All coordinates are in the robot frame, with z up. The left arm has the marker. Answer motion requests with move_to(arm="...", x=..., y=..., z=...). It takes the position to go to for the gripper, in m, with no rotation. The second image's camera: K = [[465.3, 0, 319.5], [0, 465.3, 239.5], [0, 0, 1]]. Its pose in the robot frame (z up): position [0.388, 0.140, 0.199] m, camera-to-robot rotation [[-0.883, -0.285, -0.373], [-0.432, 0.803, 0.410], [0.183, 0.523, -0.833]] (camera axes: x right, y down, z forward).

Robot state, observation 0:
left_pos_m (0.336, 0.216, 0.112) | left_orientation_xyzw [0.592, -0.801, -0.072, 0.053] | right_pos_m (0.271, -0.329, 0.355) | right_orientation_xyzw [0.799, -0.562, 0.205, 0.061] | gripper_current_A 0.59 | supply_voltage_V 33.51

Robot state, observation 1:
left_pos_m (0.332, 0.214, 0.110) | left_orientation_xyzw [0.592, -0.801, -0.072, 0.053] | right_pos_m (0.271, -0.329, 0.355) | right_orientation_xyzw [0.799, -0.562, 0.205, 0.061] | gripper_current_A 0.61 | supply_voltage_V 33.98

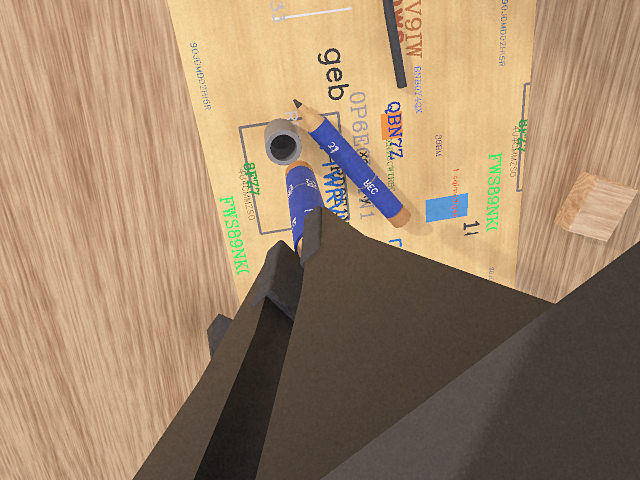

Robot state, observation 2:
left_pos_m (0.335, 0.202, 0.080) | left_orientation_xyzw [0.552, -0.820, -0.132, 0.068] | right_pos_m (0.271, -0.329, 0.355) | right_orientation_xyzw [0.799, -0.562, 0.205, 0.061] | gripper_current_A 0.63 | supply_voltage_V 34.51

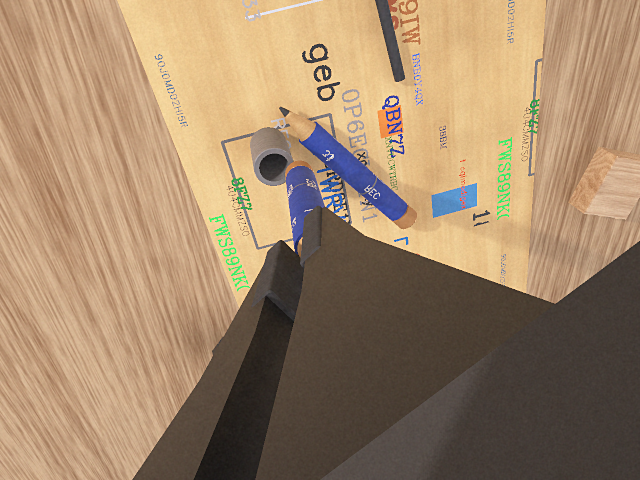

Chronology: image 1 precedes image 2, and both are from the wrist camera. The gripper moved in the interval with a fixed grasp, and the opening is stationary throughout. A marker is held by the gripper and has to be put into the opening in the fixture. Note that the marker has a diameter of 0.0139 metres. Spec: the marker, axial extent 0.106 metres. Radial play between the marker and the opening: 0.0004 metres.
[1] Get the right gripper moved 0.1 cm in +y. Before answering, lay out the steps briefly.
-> Now at (0.271, -0.329, 0.355)
Move by (0.000, 0.001, 0.000)
x: 0.271 + 0.000 = 0.271
y: -0.329 + 0.001 = -0.328
z: 0.355 + 0.000 = 0.355
Answer: move_to(arm="right", x=0.271, y=-0.328, z=0.355)
